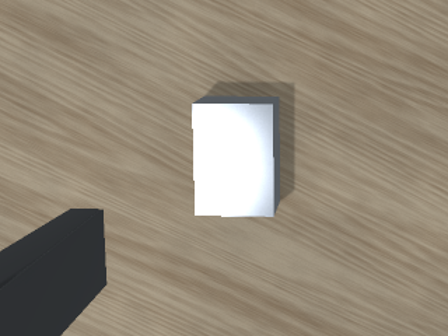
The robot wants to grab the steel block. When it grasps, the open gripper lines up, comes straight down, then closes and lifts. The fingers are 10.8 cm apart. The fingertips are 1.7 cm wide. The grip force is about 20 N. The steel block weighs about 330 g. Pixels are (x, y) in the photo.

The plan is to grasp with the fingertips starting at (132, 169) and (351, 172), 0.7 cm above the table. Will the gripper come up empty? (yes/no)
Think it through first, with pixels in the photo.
Way in: clear.
The fingers overlap it by 1.4 cm from their tips.
Width at the pads: 3.6 cm
Once gripped, the pads press on it head-on.
Weight: about 330 g
Center of mass: (238, 154), 0.9 cm horizontally from the middle of where it's gripped
The pads can hold that.
Answer: no
